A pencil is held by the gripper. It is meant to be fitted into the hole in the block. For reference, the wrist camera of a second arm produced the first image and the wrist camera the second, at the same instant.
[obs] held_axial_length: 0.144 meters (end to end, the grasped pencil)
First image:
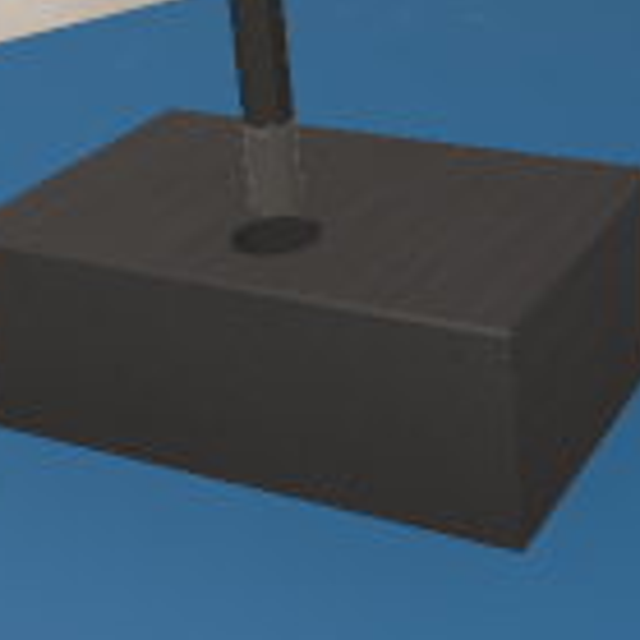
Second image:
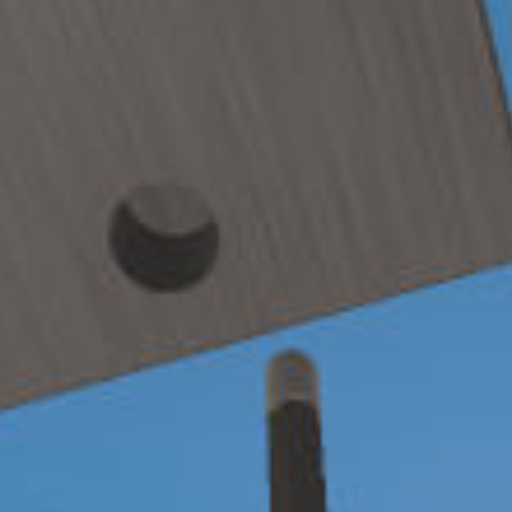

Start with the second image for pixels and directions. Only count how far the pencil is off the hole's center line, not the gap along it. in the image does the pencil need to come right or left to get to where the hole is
left
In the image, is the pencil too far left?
No
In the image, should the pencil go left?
Yes
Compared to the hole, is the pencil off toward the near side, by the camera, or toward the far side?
Toward the far side, 10.7 mm.
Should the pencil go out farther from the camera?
No
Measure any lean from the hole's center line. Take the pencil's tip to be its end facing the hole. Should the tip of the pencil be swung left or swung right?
It should be swung right.
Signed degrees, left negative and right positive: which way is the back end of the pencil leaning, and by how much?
+2°
